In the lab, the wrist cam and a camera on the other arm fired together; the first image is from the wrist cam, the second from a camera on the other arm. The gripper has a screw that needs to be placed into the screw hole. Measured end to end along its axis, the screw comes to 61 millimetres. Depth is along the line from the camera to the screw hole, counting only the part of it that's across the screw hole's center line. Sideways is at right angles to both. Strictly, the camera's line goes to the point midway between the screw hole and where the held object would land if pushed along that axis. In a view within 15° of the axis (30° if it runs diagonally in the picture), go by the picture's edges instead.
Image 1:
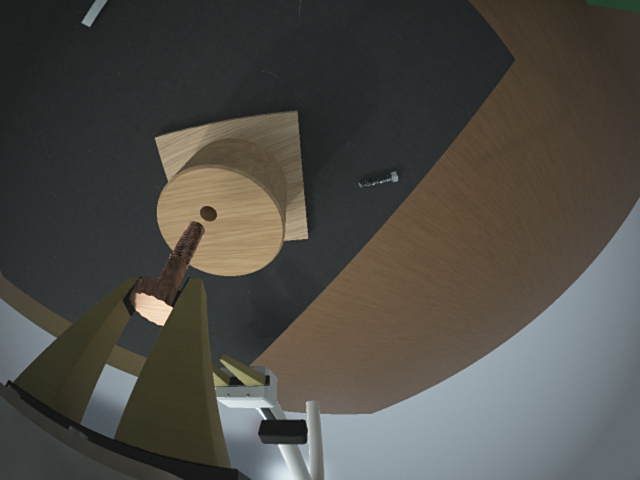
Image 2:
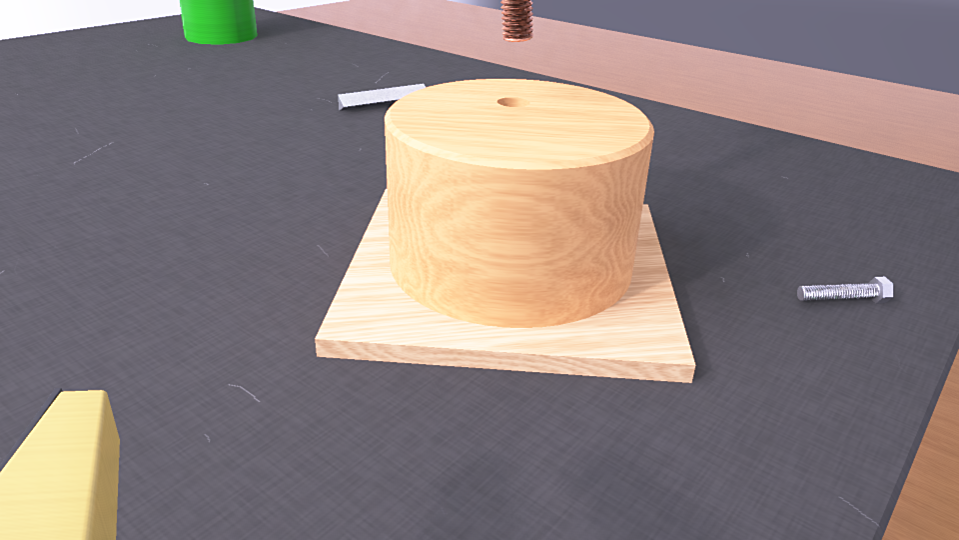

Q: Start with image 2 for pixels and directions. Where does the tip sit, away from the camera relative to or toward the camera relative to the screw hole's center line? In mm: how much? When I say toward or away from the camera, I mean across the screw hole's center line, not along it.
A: Away, 4.6 mm
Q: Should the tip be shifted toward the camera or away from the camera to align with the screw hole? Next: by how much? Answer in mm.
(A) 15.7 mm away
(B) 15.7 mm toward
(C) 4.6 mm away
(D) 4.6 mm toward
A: D
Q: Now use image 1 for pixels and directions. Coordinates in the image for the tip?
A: [196, 228]
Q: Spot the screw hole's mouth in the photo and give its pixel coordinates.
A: [208, 213]
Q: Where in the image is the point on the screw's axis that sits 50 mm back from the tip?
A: [163, 293]
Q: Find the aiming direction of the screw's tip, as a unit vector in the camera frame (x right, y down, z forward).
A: [0.00, -0.66, 0.75]
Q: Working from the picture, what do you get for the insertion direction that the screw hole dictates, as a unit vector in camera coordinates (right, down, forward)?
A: [-0.09, -0.62, 0.78]
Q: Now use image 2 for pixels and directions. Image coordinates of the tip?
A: [518, 38]
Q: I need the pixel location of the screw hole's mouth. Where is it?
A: [513, 102]
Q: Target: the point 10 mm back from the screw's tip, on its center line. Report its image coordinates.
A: [517, 10]
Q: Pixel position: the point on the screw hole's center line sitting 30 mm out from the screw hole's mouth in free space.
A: [517, 22]
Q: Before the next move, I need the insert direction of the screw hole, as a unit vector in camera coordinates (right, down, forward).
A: [-0.03, 0.87, 0.49]
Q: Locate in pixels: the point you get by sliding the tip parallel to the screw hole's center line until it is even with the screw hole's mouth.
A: [514, 98]
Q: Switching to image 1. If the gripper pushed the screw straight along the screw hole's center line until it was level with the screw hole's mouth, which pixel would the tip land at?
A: [206, 208]
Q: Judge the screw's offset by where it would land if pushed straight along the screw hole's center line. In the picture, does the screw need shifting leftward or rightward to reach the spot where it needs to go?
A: It needs shifting rightward.
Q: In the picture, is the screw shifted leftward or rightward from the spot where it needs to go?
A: It's shifted leftward.
